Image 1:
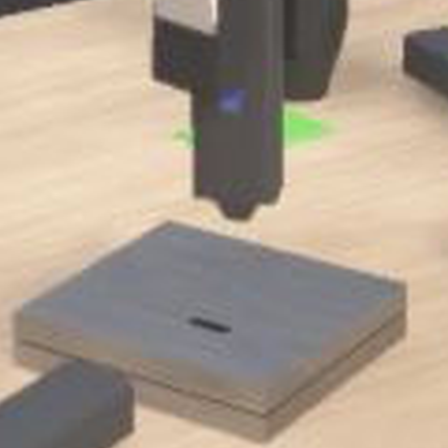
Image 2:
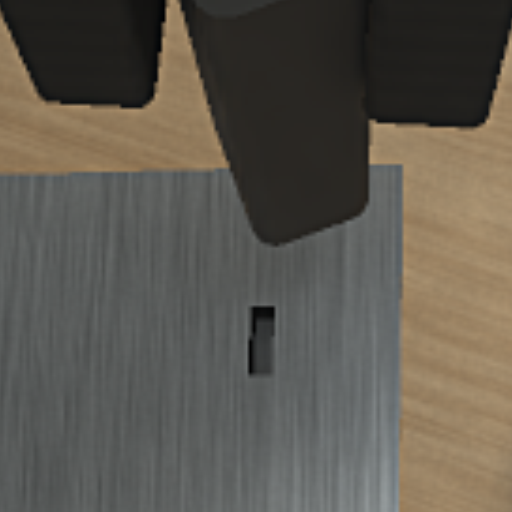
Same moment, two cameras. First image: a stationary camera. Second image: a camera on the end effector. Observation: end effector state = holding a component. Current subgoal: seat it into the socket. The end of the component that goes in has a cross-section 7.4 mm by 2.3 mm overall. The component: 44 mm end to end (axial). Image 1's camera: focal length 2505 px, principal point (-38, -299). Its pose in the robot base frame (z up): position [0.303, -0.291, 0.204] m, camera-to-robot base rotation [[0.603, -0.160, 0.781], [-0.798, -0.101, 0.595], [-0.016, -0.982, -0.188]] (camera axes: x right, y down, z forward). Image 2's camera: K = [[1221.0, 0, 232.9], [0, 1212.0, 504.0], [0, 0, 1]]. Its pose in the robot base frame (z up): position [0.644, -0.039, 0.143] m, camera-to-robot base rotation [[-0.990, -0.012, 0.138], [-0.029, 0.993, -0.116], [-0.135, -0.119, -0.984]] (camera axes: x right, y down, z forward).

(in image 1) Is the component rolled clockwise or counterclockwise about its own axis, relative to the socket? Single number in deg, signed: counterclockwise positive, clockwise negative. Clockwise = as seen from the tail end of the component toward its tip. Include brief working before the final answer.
Across its tip, its midline runs from (226, 219) to (249, 221)
Matched to the socket, that would run from (228, 217) to (247, 222)
So it's rolled about 21° counterclockwise
Final answer: 21
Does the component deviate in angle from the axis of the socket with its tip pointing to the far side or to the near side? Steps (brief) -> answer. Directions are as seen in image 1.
If it were straight, the component would be seen about 67° from end-on
It's seen about 66° from end-on
Its tail end leans 67 - 66 = 1° to the near side, so its tip points to the far side
Final answer: Far side
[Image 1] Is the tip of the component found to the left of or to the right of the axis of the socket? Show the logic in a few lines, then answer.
Tip at (238, 220), socket at (209, 325)
Gap along the axis ≈ 23.9 mm
Pushed straight in, it lands at (237, 349)
Its miss has a component of 27.9 px right
Scale that way ≈ 5.72 px/mm
Offset = 27.9 / 5.72 = 4.9 mm
Final answer: Right
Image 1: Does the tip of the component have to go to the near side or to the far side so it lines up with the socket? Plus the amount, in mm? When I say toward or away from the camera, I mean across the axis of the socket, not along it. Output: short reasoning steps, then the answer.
Image 1: tip at (238, 220), socket at (209, 325)
Image 2: tip at (293, 181), socket at (261, 341)
Let g be the gap along the axis, d the offset away from image 1's camera, and s the offset to the right in image 1
s ≈ 4.9 mm
In image 1 it looks 17.8 mm out along the axis: 0.91 g + 0.42 d = 17.8
In image 2 it looks 8.8 mm across the axis (right is positive): -0.99 d - 0.11 s = 8.8
Solving: g = 23.9 mm, d = -9.4 mm
Final answer: Far side, 9.4 mm
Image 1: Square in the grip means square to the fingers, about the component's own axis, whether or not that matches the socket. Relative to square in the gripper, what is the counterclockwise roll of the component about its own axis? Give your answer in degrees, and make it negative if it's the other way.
25
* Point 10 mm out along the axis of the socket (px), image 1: (209, 272)
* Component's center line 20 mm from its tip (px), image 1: (237, 110)
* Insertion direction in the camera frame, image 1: [0.02, 0.98, 0.19]
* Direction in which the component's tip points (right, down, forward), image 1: [0.03, 0.98, 0.22]
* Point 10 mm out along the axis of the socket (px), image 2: (250, 317)
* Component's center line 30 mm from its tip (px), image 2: (269, 12)
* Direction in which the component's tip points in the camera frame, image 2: [0.10, 0.13, 0.99]
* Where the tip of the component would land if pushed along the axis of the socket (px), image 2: (312, 262)
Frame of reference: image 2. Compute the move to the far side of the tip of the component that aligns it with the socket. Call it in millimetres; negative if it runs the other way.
-6.8
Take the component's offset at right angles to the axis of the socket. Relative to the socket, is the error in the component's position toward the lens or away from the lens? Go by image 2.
Away from the lens
